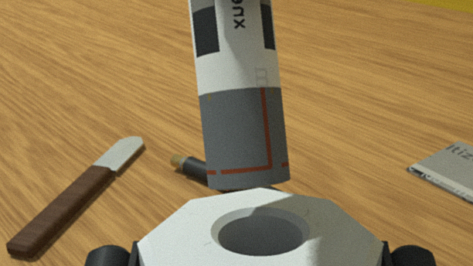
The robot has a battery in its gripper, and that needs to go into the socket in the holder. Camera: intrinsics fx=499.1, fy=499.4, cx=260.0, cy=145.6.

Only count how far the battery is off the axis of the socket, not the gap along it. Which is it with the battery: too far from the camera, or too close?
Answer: Too far from the camera, 2.4 mm.
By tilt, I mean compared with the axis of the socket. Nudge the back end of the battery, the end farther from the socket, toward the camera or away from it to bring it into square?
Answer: Toward the camera
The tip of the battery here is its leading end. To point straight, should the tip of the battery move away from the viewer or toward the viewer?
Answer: away
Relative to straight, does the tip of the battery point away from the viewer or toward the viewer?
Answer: toward
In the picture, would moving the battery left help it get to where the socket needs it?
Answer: No
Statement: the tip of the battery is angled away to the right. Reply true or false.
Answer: true
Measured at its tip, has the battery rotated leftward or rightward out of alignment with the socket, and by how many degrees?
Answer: Rightward, 6°
